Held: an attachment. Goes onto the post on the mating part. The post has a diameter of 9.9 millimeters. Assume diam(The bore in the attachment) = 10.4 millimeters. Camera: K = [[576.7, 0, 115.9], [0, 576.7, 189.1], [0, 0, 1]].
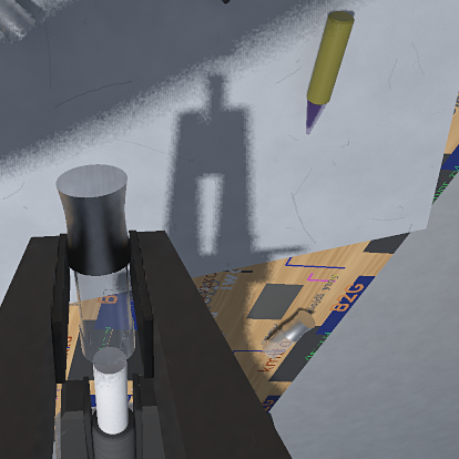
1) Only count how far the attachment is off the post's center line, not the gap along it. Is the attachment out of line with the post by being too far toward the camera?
Yes

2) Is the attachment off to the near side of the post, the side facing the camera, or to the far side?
near

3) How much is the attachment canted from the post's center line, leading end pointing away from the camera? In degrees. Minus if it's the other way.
-6.1

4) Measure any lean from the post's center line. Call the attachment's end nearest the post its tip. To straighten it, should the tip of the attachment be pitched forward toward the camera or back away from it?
The tip should be pitched back away from the camera.

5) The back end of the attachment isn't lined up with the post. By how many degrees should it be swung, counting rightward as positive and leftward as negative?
+1.9°

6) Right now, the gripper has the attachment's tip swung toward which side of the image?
Right

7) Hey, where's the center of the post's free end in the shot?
[109, 360]

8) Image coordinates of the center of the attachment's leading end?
[108, 346]

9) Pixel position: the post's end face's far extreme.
[108, 347]

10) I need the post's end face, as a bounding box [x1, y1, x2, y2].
[92, 347, 126, 374]

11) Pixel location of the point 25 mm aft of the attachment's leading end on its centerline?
[101, 274]

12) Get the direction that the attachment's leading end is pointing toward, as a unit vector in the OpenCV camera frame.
[0.07, 0.88, 0.47]

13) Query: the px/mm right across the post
3.4

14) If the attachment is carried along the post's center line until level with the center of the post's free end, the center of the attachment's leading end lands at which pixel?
[109, 366]
